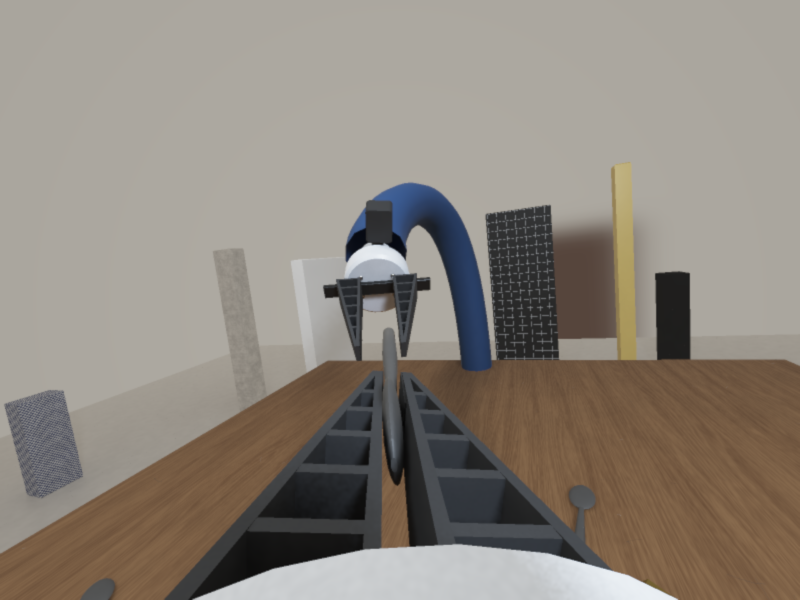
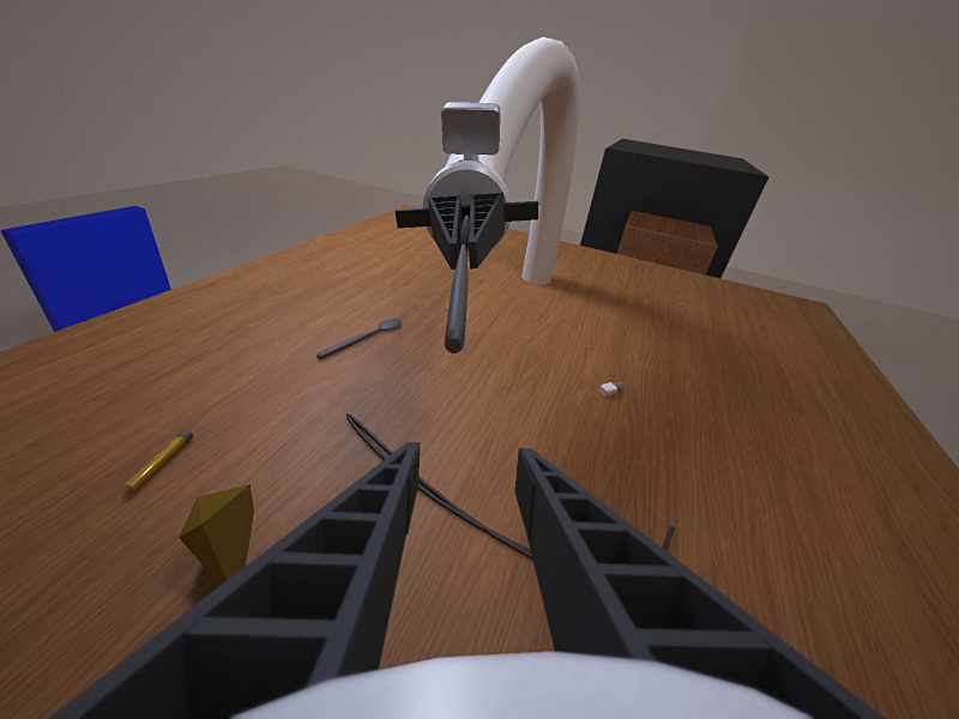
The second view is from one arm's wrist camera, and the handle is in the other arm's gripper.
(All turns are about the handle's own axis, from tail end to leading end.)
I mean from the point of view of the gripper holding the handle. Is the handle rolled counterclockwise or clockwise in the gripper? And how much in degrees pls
Counterclockwise, 10°
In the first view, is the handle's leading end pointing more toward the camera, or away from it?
Away
